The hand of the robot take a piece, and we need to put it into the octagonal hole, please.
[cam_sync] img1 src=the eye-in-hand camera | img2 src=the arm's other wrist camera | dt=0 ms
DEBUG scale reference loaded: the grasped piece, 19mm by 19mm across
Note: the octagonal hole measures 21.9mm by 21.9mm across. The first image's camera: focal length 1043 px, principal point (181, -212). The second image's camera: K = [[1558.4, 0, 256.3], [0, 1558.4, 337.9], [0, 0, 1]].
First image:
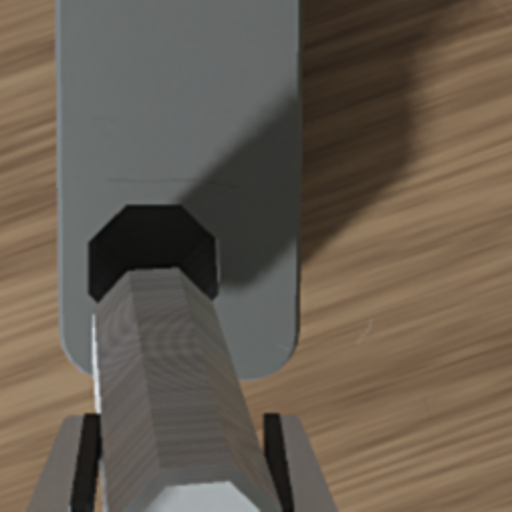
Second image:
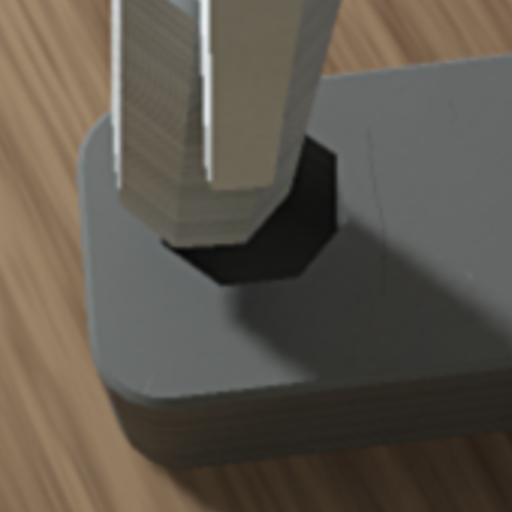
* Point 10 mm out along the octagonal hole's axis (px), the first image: (151, 302)
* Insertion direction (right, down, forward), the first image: [0.00, -0.07, 1.00]
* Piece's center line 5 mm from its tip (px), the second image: (203, 152)
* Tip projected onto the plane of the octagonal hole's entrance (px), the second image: (206, 204)
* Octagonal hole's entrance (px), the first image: (153, 268)
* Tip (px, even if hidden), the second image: (200, 169)
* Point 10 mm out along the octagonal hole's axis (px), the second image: (244, 157)
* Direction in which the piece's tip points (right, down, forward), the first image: [-0.12, 0.05, 0.99]
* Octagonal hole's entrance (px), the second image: (249, 198)
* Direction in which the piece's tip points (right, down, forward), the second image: [-0.08, 0.28, 0.96]
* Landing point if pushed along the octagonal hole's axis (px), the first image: (154, 297)
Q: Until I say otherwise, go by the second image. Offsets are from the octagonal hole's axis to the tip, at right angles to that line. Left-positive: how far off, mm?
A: 5.1 mm
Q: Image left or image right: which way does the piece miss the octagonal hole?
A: Image left
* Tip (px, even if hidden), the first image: (152, 327)
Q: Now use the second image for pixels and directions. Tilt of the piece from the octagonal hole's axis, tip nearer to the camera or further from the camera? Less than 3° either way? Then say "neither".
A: Further
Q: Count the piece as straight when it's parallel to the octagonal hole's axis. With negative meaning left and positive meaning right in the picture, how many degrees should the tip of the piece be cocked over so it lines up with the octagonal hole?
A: 7°
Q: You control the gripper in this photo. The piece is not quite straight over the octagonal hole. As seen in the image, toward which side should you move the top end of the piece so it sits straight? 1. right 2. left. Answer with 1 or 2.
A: 2
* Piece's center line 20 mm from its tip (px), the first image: (165, 394)
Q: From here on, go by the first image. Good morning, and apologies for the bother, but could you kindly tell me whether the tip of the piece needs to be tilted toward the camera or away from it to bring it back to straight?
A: Toward
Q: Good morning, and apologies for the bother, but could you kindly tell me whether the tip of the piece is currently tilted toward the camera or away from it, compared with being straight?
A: Away
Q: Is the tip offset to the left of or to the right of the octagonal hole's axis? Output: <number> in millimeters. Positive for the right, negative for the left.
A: +0.3
